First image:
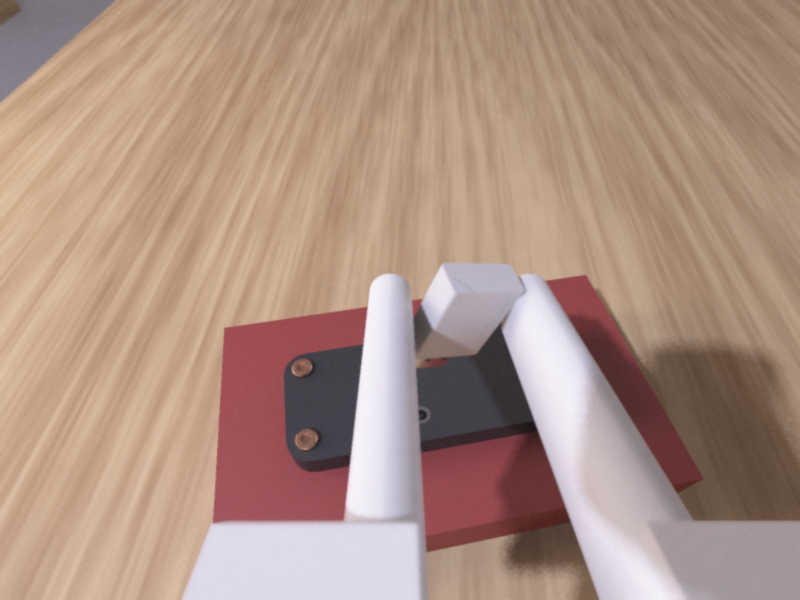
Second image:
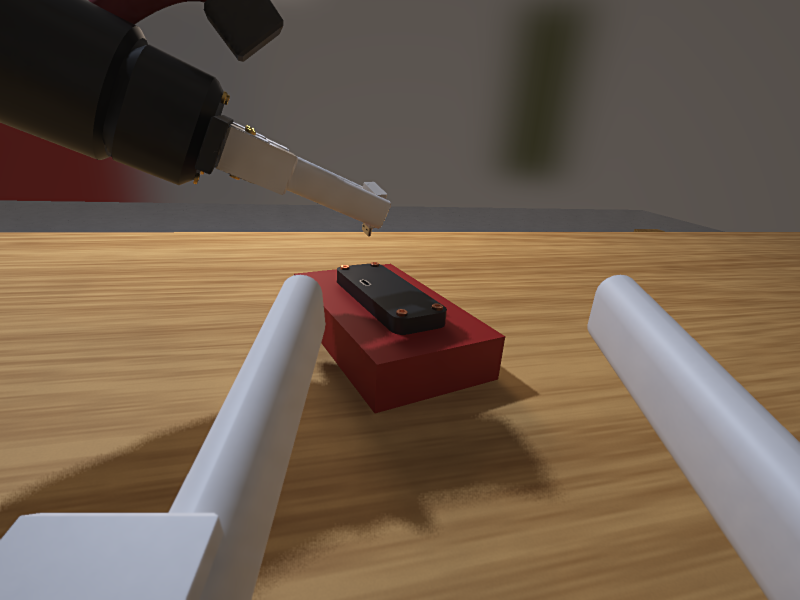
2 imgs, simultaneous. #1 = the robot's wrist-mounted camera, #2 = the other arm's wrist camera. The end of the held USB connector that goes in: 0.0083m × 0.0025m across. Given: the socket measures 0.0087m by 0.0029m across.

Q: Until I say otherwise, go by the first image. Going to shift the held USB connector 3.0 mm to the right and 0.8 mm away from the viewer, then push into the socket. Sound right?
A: Not yet. That move goes the wrong way. Swing the held USB connector's tail end 17.2 degrees to the left and 6.4 degrees toward the viewer, pivoting on its tip. Roll it 5.5 degrees clockwise, as seen from its tail end. Shift the held USB connector 3.0 mm to the left and 0.8 mm away from the viewer. Then guide it straight in.

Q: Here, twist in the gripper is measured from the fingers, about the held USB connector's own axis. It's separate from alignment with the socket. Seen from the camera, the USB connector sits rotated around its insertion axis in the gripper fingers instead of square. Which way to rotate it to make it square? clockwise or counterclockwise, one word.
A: clockwise

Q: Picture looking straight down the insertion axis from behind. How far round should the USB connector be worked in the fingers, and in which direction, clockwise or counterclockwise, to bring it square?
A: 16.6° clockwise

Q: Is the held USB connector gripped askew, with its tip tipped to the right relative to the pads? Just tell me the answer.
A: no
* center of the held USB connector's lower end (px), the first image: (428, 362)
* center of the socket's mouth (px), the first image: (411, 416)
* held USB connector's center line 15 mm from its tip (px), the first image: (456, 320)
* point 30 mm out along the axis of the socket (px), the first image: (414, 360)
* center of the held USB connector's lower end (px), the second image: (366, 232)
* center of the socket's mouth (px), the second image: (365, 282)
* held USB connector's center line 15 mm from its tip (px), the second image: (371, 208)
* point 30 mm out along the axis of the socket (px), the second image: (366, 233)
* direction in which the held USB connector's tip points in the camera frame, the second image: [-0.22, 0.77, 0.60]
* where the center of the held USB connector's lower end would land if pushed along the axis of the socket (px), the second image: (364, 284)
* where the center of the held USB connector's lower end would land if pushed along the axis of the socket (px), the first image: (422, 420)
